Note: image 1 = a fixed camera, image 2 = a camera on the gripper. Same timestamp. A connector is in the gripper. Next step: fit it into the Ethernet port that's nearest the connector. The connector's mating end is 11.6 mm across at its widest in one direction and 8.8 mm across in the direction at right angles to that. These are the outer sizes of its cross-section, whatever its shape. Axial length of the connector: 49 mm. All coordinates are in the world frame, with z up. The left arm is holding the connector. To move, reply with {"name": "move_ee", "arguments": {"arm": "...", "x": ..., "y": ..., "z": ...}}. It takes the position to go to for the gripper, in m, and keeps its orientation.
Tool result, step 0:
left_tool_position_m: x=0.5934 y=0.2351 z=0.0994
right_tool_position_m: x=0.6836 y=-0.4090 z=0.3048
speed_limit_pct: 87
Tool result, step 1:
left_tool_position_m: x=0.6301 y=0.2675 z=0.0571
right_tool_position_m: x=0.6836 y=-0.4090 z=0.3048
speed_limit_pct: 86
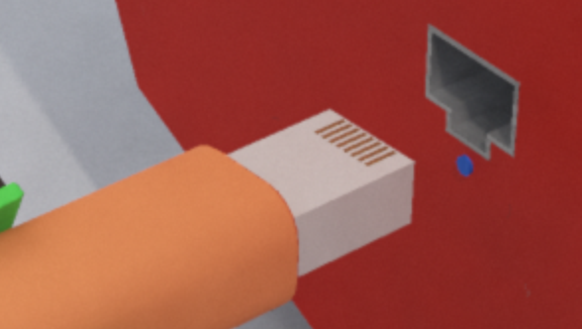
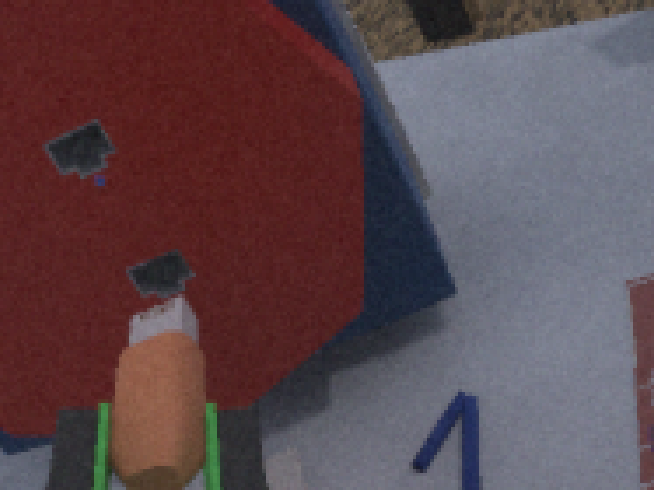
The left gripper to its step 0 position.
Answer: {"name": "move_ee", "arguments": {"arm": "left", "x": 0.5934, "y": 0.2351, "z": 0.0994}}
